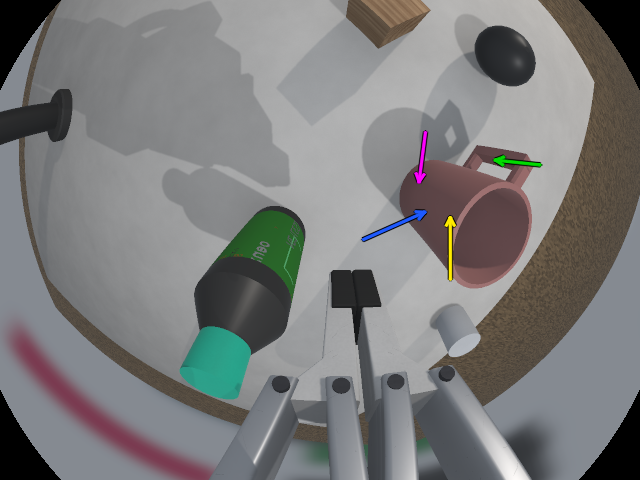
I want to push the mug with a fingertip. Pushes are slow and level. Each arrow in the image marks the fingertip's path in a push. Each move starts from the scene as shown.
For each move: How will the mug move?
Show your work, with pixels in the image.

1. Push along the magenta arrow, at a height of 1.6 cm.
Center of mass: (459, 204)
Path: (425, 132) to (419, 181)
Looking along the push, its line passes 2.8 cm right of the center of mass.
Pushing on the right turns it counterclockwise.
Answer: It slides, and turns counterclockwise by about 15° (seen from above).

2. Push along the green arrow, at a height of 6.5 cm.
Center of mass: (459, 204)
Path: (540, 164) to (495, 160)
Looking along the push, its line passes 4.0 cm right of the center of mass.
Pushing on the right turns it counterclockwise.
Answer: It slides, and turns counterclockwise by about 30° (seen from above).
